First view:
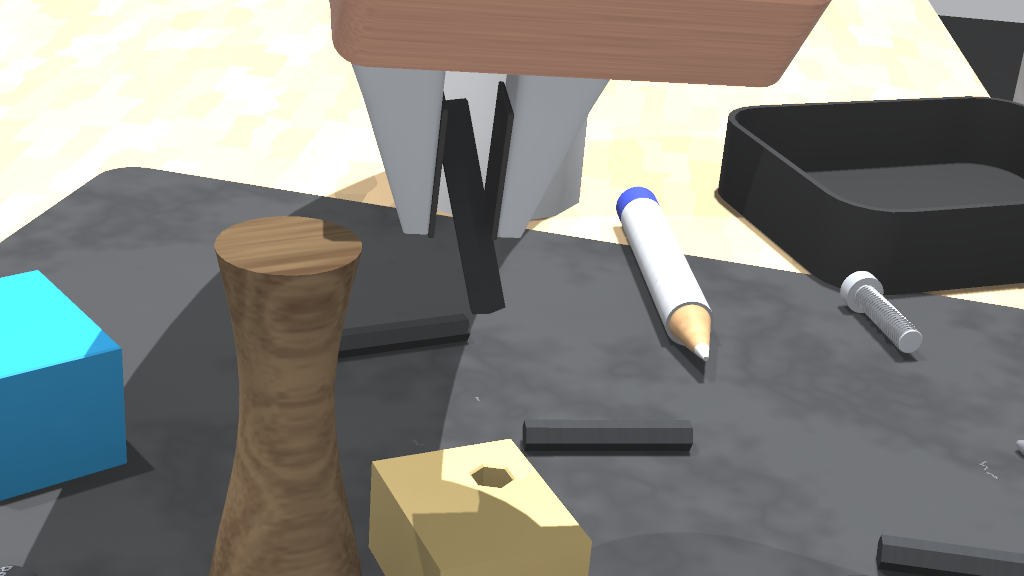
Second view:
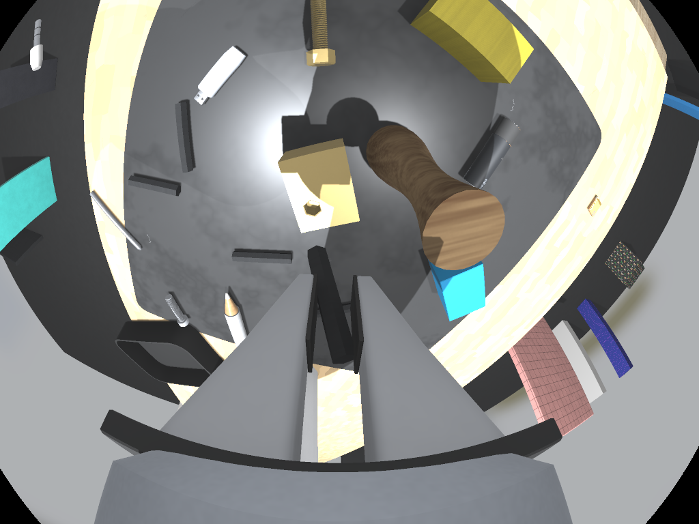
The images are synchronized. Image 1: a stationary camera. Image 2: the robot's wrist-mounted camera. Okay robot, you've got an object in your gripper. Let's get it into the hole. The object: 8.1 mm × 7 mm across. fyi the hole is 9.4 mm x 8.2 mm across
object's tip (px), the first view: [487, 308]
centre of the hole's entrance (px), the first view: [492, 475]
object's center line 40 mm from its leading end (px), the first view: [453, 121]
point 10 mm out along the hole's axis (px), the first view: [495, 436]
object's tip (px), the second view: [316, 252]
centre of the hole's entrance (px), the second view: [312, 208]
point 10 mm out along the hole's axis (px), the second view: [311, 217]
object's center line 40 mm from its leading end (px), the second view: [341, 348]
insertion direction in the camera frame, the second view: [-0.05, -0.61, 0.79]
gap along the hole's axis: 42.3 mm
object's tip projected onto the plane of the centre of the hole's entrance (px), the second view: [319, 205]
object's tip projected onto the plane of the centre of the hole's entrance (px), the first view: [475, 480]
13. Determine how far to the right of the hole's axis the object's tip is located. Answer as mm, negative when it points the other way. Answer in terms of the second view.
3.8
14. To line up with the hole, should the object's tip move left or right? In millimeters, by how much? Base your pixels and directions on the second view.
left, 3.8 mm
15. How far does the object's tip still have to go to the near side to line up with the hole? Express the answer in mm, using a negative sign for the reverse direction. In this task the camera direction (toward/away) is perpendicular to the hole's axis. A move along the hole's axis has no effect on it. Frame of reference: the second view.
-2.0
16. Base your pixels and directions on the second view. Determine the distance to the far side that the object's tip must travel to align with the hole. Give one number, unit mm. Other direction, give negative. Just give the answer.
2.0
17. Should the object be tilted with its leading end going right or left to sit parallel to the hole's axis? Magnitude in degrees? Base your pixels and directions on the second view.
right, 13°
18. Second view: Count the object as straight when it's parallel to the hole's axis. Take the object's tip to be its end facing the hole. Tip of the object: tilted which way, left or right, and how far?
13° to the left
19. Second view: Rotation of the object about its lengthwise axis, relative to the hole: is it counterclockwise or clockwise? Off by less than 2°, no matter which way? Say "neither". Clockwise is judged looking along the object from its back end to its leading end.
clockwise
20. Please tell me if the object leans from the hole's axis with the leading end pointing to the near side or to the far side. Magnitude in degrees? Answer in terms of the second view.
near side, 9°
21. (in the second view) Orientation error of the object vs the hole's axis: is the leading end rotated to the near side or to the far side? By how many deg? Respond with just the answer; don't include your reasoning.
near side, 9°
